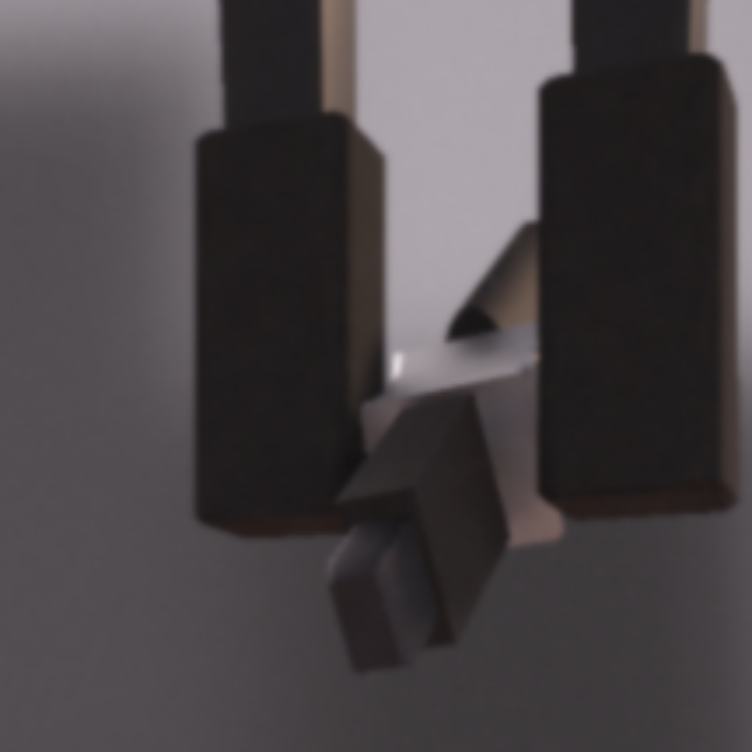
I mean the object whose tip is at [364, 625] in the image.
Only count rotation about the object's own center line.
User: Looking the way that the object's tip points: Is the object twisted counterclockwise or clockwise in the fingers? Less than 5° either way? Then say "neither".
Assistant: Clockwise
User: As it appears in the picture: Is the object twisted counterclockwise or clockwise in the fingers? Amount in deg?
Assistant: Counterclockwise, 7.9°
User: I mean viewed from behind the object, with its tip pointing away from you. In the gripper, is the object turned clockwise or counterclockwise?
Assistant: Clockwise
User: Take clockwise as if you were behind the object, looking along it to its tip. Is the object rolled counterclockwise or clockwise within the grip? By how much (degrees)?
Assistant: Clockwise, 7.9°
